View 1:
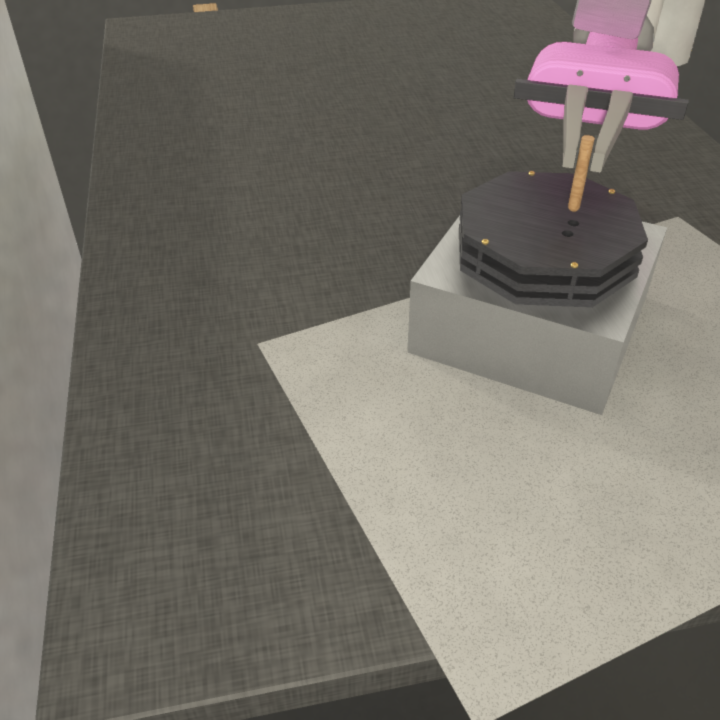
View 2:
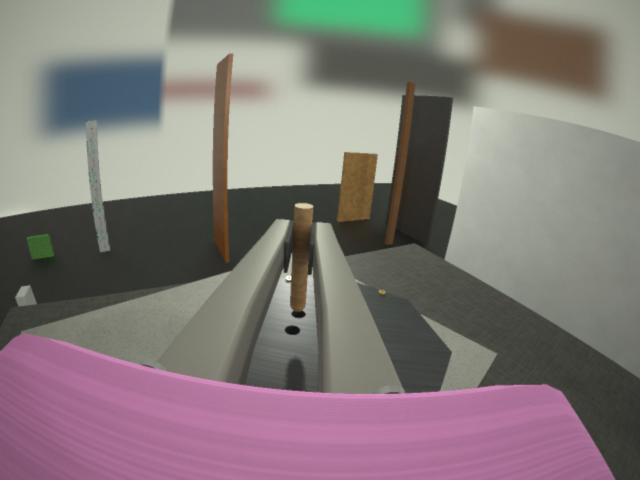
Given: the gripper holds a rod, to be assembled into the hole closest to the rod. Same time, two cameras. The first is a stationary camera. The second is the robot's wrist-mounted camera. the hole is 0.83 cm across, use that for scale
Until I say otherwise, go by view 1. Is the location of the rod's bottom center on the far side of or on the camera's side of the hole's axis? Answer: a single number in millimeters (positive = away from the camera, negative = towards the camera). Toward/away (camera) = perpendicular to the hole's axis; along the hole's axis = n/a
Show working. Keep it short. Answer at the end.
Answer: View 1: bottom at [573, 210], hole at [573, 223]
View 2: bottom at [297, 310], hole at [292, 330]
Let g be the gap along the axis, d the offset away from view 1's camera, and s the offset to the right in view 1
s ≈ -1.9 mm
In view 1 it looks 8.4 mm out along the axis: 0.85 g + 0.52 d = 8.4
In view 2 it looks 10.3 mm out along the axis: 0.77 g - 0.64 d + 0.03 s = 10.3
Solving: g = 11.4 mm, d = -2.5 mm
=> -2.5
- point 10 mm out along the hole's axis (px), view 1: [576, 210]
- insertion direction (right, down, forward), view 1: [0.01, 0.74, 0.67]
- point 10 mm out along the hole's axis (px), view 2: [293, 315]
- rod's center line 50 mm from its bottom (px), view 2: [303, 215]
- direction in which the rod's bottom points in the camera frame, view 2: [-0.08, 0.92, 0.38]
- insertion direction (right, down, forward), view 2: [-0.08, 0.92, 0.38]
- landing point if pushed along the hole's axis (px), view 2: [296, 327]
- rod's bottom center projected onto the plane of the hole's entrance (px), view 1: [570, 224]
